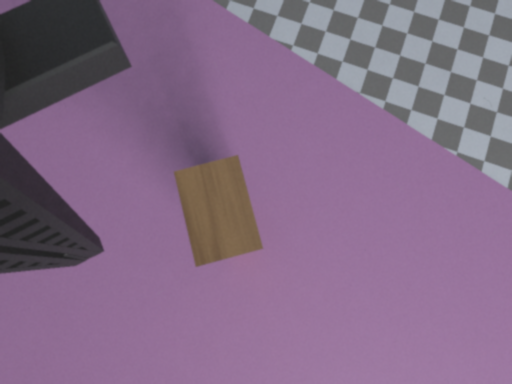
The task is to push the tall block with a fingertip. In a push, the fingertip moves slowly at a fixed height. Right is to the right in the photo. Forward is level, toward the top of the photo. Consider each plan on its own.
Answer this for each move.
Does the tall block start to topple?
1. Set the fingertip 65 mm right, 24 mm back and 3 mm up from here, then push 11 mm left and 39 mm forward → Yes
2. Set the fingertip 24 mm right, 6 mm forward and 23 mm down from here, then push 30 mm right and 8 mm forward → Yes
